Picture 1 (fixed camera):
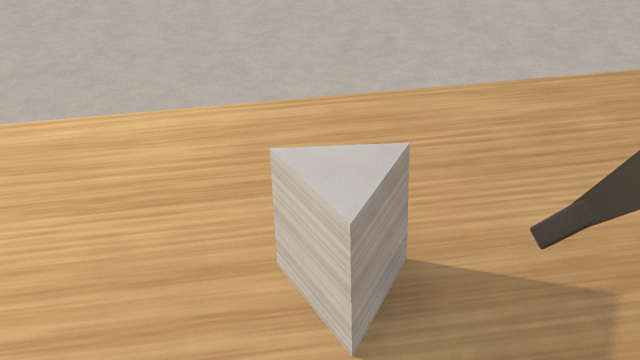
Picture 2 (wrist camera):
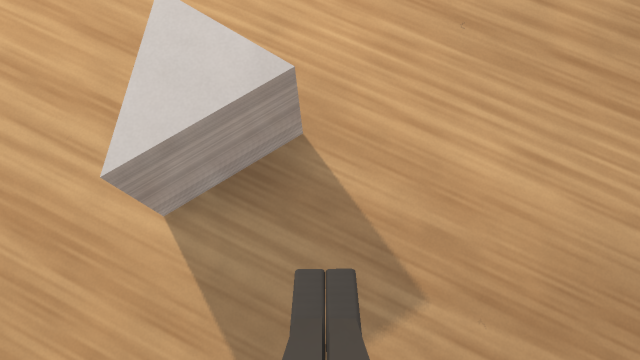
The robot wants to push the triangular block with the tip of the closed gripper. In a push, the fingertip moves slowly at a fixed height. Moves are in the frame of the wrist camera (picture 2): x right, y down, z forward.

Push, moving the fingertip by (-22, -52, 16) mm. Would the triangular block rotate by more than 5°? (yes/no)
yes
